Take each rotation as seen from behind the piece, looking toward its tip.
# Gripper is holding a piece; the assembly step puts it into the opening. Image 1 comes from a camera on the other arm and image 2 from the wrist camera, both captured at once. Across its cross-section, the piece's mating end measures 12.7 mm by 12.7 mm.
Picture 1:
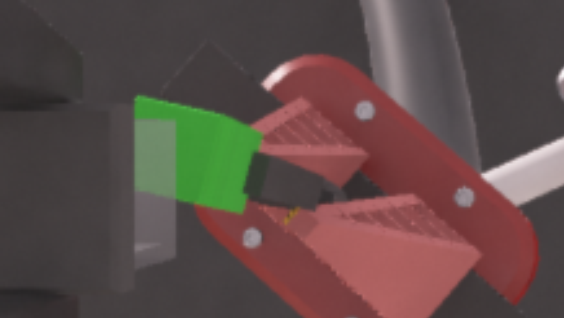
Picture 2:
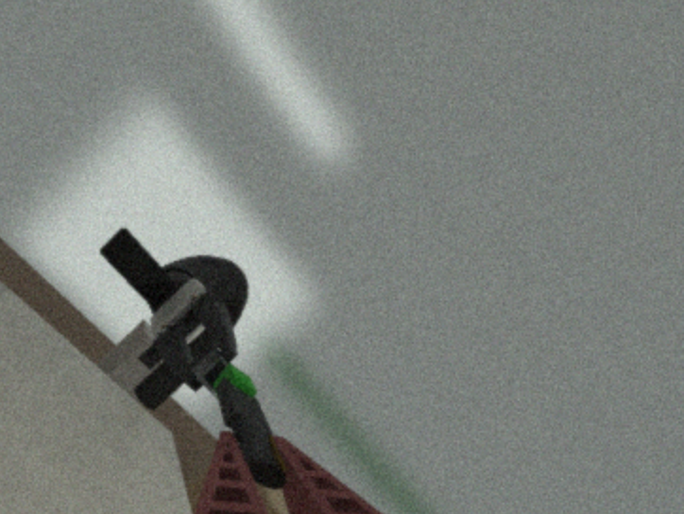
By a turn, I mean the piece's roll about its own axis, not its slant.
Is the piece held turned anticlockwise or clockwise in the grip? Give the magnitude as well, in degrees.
28° clockwise
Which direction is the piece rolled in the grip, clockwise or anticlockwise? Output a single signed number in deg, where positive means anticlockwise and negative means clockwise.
-28
